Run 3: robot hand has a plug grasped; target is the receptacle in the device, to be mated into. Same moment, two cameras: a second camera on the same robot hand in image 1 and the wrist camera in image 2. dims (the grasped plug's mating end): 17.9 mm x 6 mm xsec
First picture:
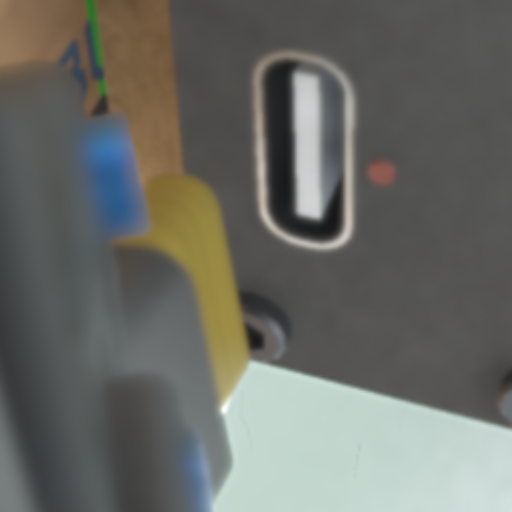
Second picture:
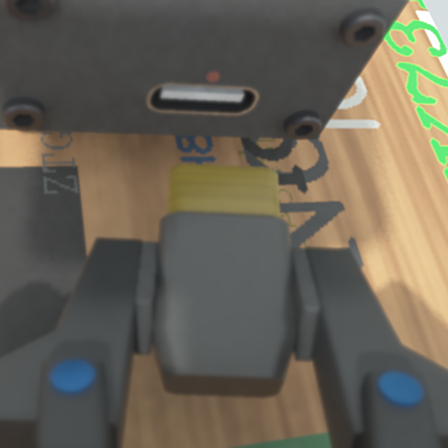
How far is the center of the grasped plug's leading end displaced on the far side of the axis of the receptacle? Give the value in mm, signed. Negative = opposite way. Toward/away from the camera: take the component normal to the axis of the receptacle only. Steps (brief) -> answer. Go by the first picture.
The first picture: leading end at (197, 277), receptacle at (304, 154)
The second picture: leading end at (223, 175), receptacle at (203, 99)
Let g be the gap along the axis, d the offset away from the first picture's camera, and s the offset to the right in the first picture
s ≈ -2.7 mm
In the first picture it looks 11.5 mm out along the axis: 0.7 g + 0.71 d + 0.01 s = 11.5
In the second picture it looks 0.9 mm across the axis (right is positive): 0.72 d + 0.69 s = 0.9
Solving: g = 12.6 mm, d = 3.8 mm
Final answer: 3.8
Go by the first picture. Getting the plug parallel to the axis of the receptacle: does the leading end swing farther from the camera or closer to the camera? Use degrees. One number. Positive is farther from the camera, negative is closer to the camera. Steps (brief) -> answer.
If it were straight, the plug would be seen about 50° from end-on
It's seen about 41° from end-on
Its back end leans 50 - 41 = 9° closer to the camera, so its leading end points farther from the camera
Final answer: -9
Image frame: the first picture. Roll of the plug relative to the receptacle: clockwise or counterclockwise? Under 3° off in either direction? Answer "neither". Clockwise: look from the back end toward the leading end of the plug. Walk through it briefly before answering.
Across its leading end, its midline runs from (160, 275) to (235, 280)
Matched to the receptacle, that would run from (159, 268) to (236, 287)
So it's rolled about 11° counterclockwise
Final answer: counterclockwise
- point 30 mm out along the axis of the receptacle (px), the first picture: (151, 446)
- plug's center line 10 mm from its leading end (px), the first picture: (143, 356)
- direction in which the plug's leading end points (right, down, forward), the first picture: [0.46, -0.51, 0.73]
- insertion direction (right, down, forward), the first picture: [0.44, -0.64, 0.62]
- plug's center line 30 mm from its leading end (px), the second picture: (222, 351)
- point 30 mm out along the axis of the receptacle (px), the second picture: (234, 259)
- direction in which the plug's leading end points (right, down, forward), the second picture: [0.02, -0.83, 0.56]
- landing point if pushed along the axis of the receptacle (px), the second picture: (211, 114)
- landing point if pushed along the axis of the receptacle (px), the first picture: (257, 169)
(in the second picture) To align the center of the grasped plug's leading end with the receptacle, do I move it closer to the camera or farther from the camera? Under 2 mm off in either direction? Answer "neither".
closer
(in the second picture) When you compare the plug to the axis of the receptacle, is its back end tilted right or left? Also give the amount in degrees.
left, 9°
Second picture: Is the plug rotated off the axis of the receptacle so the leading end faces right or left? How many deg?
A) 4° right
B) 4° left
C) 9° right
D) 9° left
C
